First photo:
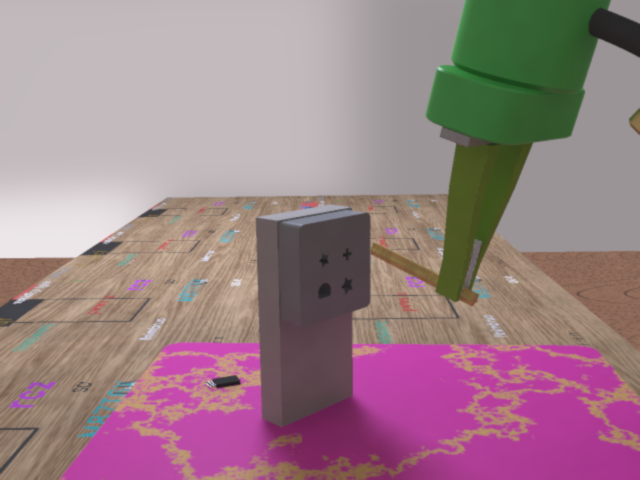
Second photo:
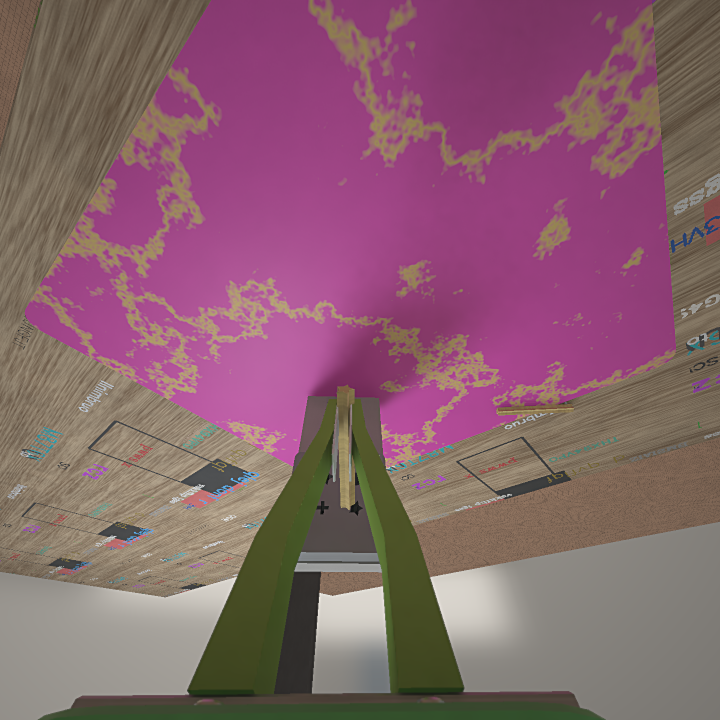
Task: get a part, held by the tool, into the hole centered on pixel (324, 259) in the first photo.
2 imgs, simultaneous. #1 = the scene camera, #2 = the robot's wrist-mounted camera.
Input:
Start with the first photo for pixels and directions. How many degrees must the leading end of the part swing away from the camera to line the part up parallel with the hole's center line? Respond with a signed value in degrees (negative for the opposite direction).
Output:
7
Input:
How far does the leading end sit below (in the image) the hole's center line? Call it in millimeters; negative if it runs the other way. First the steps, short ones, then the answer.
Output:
Leading end at (373, 247), hole at (324, 259)
Gap along the axis ≈ 38.9 mm
Pushed straight in, it lands at (330, 240)
Its miss has a component of 20.3 px toward the top of the picture
Scale that way ≈ 1.44 px/mm
Offset = 20.3 / 1.44 = 14.1 mm
=> -14.1
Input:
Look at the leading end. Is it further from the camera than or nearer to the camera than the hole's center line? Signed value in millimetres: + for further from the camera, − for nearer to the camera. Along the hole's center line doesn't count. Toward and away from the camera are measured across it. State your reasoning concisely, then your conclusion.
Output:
The first photo: leading end at (373, 247), hole at (324, 259)
The second photo: leading end at (347, 504), hole at (355, 508)
Let g be the gap along the axis, d the offset away from the first photo's camera, and s the offset downward in the first photo
s ≈ -14.1 mm
In the first photo it looks 30.1 mm out along the axis: 0.74 g + 0.67 d + 0.01 s = 30.1
In the second photo it looks -5.1 mm across the axis (right is positive): -0.98 d + 0.2 s = -5.1
Solving: g = 38.8 mm, d = 2.3 mm
=> 2.3
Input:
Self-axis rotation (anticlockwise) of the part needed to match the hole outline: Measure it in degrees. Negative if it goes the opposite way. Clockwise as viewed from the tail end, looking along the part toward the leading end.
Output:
0
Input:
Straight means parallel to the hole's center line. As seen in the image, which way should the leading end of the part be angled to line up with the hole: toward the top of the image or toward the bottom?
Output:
bottom
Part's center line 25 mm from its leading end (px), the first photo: (402, 262)
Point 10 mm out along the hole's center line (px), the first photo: (334, 262)
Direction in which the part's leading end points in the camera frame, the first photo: [-0.72, -0.38, 0.58]
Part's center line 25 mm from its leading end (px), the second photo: (346, 473)
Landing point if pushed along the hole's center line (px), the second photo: (346, 527)
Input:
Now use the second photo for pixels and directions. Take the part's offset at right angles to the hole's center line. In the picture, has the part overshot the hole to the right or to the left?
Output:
It has overshot to the left.
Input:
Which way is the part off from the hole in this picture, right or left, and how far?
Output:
Left, 5.6 mm
